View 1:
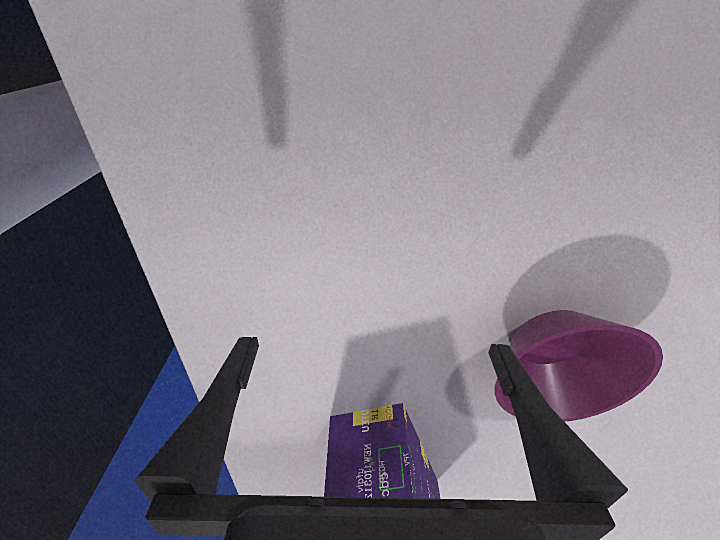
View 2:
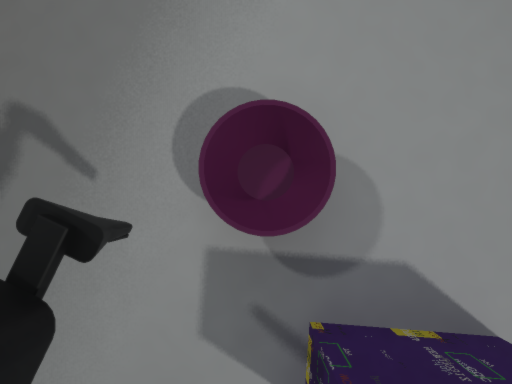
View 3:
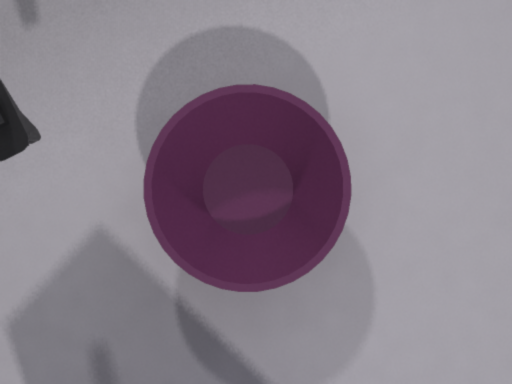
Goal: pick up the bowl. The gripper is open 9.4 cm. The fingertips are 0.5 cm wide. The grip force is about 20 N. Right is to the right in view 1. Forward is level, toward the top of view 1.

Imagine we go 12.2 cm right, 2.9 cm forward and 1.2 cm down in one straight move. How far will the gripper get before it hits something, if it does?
All the way
